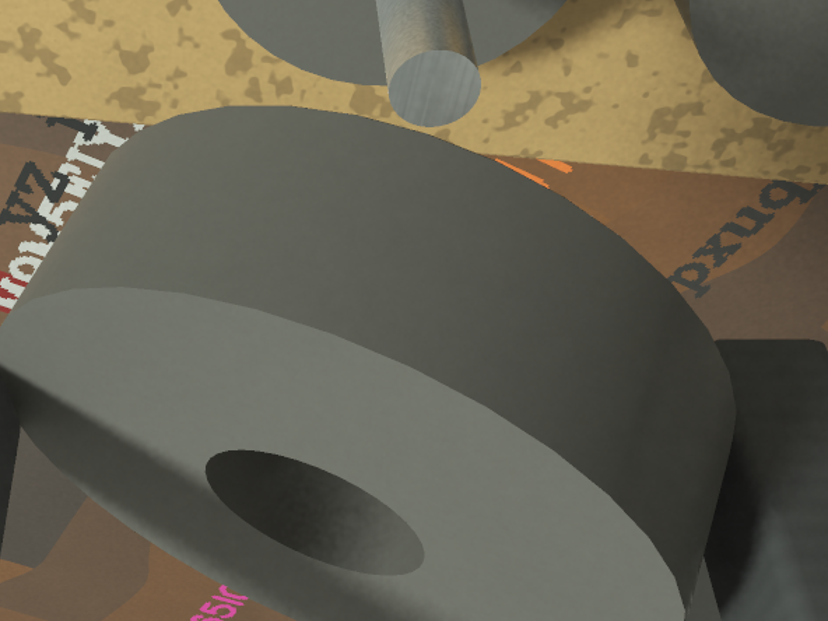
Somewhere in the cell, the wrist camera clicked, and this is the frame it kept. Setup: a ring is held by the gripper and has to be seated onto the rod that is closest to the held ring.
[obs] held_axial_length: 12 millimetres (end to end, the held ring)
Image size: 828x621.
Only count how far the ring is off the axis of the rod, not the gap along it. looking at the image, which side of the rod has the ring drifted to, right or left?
left
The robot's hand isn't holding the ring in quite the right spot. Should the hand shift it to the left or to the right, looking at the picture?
It should shift it to the right.
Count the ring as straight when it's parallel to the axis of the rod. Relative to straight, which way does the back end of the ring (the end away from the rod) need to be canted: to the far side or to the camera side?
Camera side
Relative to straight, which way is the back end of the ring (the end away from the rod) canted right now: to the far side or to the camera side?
Far side
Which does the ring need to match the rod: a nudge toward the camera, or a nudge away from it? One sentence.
It needs a nudge away from the camera.
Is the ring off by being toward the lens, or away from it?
Toward the lens, 1 mm.
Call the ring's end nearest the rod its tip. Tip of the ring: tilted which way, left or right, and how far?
26° to the right
